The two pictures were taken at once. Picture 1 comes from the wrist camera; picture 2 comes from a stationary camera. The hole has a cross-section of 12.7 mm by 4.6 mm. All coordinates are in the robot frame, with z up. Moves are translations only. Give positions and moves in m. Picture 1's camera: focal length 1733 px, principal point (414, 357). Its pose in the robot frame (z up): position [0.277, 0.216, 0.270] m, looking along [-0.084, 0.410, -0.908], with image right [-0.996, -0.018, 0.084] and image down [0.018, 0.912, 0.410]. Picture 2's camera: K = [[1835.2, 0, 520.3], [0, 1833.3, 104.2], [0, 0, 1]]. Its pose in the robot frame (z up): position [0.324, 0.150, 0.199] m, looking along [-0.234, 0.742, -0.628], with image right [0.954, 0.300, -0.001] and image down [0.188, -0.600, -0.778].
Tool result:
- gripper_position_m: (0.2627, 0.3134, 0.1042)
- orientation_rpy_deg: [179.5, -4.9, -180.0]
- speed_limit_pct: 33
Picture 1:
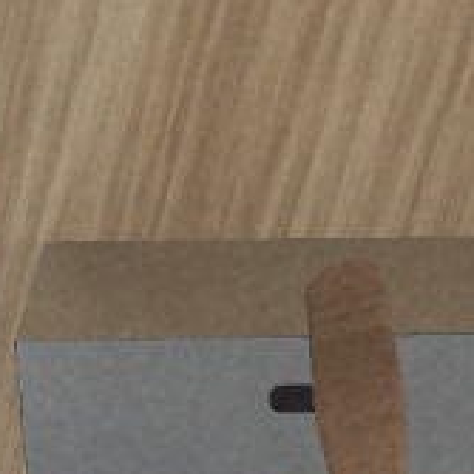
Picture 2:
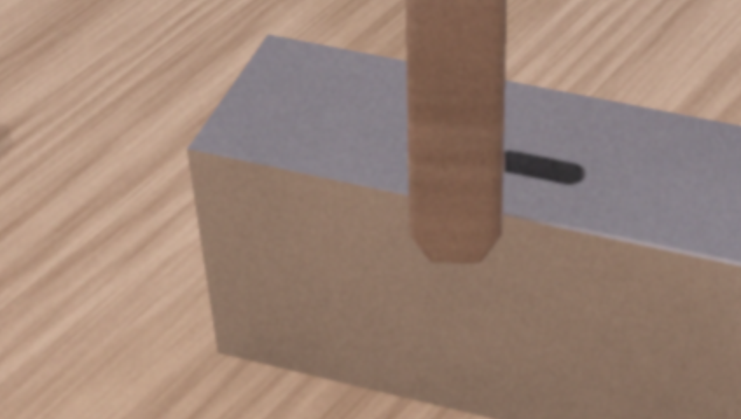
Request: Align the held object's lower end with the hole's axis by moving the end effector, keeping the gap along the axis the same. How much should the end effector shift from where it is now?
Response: (0.0047, 0.0205, 0.0000)
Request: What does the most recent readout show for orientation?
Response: [179.5, -4.9, -180.0]
